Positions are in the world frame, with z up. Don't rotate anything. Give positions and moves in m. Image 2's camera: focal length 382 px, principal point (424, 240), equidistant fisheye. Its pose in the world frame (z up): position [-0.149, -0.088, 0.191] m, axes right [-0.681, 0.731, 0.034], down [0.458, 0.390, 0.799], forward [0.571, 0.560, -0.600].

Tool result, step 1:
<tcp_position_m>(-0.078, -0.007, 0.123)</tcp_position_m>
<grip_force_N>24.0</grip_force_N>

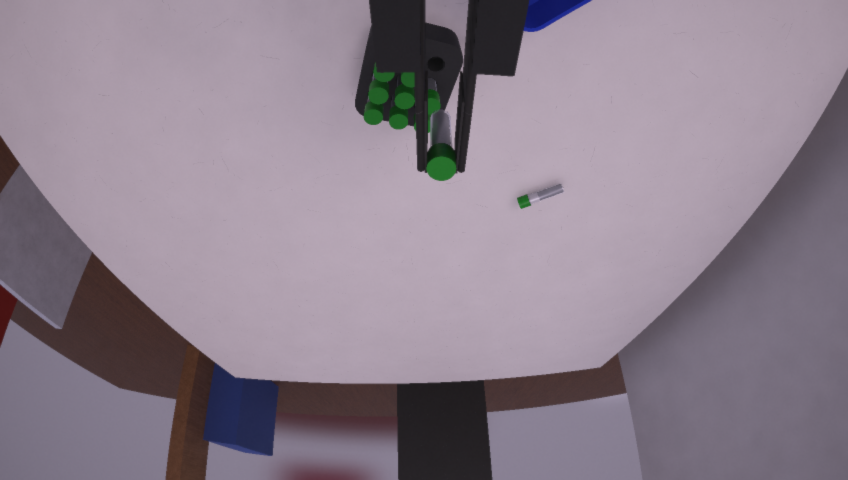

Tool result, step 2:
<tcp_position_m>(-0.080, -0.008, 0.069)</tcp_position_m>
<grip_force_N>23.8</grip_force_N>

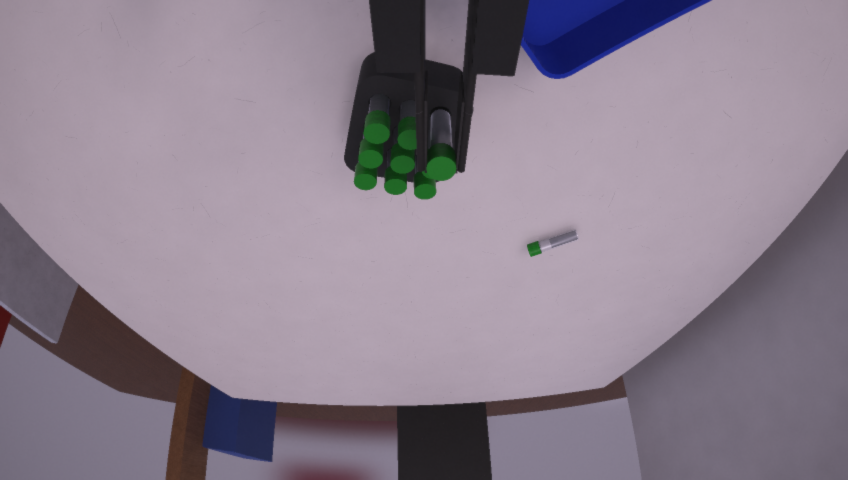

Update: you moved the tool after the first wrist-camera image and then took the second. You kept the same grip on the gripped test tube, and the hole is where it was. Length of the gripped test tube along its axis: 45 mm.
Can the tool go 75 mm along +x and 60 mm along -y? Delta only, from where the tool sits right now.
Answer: (0.075, -0.060, 0.000)

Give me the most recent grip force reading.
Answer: 23.8 N

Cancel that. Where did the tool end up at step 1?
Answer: (-0.078, -0.007, 0.123)
